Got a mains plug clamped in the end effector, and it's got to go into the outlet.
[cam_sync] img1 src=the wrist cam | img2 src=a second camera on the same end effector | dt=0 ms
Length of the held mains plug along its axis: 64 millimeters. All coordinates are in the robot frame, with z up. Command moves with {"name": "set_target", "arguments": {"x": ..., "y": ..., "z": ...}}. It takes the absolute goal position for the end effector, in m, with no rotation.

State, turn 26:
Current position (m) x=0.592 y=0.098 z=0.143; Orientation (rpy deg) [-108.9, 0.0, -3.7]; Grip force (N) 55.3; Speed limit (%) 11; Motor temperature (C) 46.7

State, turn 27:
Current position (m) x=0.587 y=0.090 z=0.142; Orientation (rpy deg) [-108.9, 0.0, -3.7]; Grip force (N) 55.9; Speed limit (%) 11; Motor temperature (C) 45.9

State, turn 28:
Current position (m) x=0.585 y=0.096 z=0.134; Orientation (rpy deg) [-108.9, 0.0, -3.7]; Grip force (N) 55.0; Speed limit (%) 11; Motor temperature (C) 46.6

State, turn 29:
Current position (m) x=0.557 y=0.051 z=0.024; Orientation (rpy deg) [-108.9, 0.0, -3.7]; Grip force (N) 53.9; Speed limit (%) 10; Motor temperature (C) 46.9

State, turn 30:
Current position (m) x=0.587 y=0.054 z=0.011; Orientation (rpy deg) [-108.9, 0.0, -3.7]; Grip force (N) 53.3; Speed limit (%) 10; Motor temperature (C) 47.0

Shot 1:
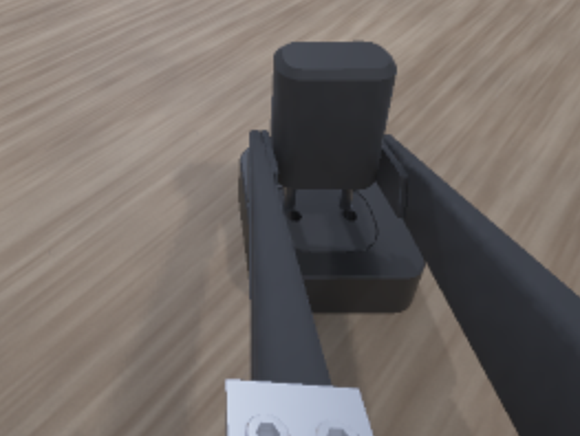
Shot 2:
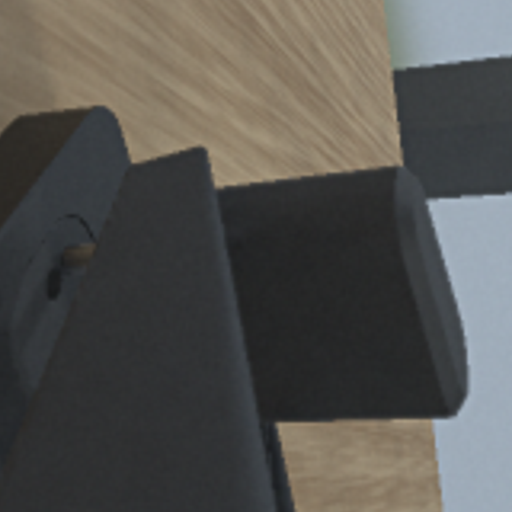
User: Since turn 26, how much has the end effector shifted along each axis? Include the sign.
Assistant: x=-0.005 y=-0.044 z=-0.132

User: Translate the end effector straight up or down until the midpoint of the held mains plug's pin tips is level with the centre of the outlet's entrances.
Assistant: {"name": "set_target", "arguments": {"x": 0.587, "y": 0.054, "z": 0.010}}

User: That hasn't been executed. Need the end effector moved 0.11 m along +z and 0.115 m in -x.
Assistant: {"name": "set_target", "arguments": {"x": 0.472, "y": 0.054, "z": 0.121}}
